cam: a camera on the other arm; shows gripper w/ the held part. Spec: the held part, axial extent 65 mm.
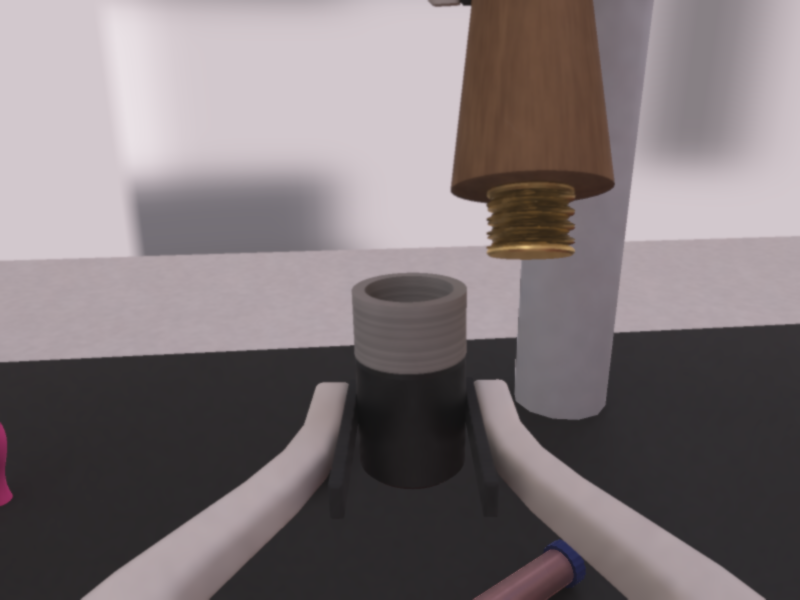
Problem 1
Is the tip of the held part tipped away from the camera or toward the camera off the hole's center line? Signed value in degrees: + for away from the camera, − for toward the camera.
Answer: -20
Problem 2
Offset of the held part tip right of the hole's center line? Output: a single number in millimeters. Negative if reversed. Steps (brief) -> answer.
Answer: Tip at (530, 255), hole at (409, 288)
Gap along the axis ≈ 7.4 mm
Pushed straight in, it lands at (528, 294)
Its miss has a component of 119.3 px right
Scale that way ≈ 5.37 px/mm
Offset = 119.3 / 5.37 = 22.2 mm
Answer: 22.2
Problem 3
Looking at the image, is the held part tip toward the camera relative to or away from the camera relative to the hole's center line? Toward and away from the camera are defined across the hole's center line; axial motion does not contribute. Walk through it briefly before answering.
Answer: Tip at (530, 255), hole at (409, 288)
Gap along the axis ≈ 7.4 mm
Pushed straight in, it lands at (528, 294)
Its miss has a component of 5.5 px toward the camera
Scale that way ≈ 1.61 px/mm
Offset = 5.5 / 1.61 = 3.4 mm
Answer: toward
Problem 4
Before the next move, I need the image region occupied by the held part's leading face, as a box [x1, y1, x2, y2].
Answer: [489, 251, 571, 259]
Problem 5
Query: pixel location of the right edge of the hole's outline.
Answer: (453, 288)
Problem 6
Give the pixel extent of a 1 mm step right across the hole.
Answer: 5.2
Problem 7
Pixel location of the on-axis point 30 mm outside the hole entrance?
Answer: (405, 126)
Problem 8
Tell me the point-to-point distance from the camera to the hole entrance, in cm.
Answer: 11.6 cm
